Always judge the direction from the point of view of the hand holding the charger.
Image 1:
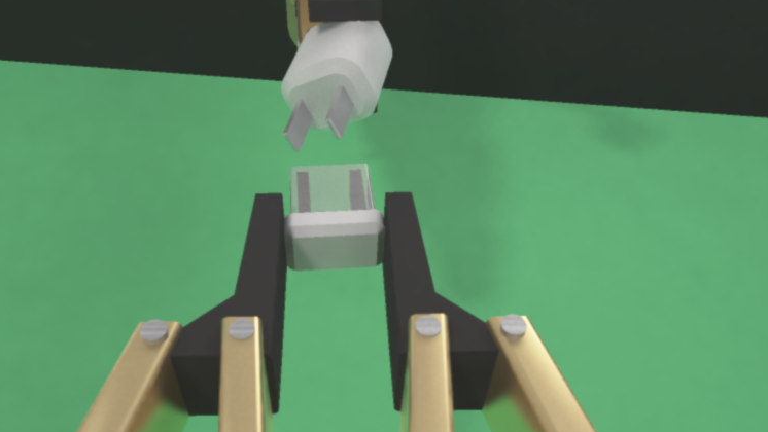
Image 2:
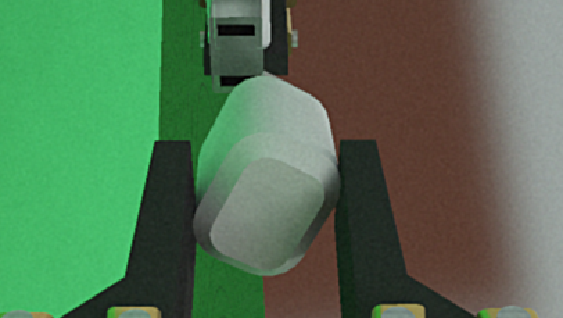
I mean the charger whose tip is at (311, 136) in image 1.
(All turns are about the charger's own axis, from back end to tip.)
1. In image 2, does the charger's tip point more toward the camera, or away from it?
away
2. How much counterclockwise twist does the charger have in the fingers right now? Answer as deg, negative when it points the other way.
-28.0
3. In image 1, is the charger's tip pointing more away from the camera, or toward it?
toward
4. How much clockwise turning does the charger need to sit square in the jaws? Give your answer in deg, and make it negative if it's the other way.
-28.0
